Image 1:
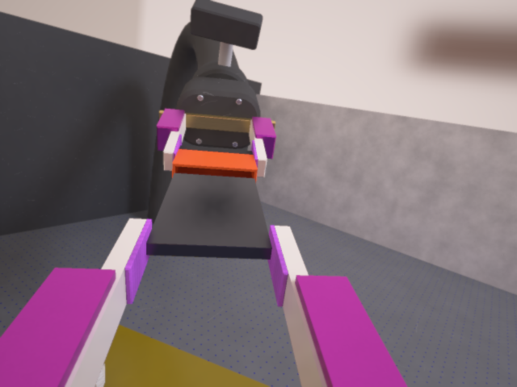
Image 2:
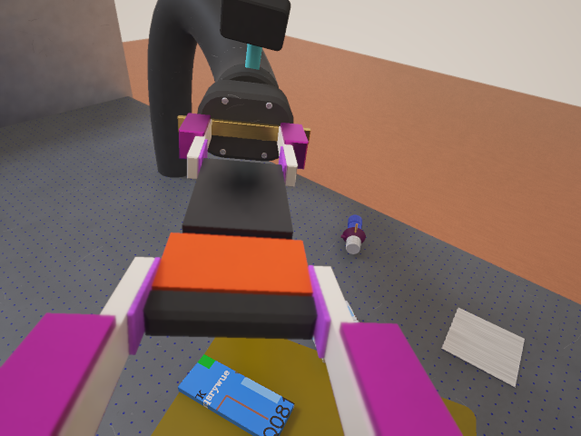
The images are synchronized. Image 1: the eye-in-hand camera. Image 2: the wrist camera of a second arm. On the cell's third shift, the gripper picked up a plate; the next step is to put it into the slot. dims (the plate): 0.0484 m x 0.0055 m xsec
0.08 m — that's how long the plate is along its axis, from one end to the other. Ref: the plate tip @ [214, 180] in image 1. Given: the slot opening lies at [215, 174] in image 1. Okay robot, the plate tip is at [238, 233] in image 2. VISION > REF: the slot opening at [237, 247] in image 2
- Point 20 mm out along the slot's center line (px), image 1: [214, 185]
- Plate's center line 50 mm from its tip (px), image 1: [212, 216]
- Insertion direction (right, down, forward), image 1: [-0.10, -0.39, 0.92]
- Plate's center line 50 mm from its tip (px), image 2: [241, 185]
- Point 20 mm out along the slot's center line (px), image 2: [239, 222]
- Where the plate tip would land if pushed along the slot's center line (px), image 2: [237, 247]
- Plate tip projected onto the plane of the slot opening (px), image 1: [215, 174]

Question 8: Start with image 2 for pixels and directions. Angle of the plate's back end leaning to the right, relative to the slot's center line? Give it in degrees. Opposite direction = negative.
0

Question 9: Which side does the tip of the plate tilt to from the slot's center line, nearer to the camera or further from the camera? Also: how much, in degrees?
0°

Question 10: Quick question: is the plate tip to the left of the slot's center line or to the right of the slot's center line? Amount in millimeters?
0.0 mm

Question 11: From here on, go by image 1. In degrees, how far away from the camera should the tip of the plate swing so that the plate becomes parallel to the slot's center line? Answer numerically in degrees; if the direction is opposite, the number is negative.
0
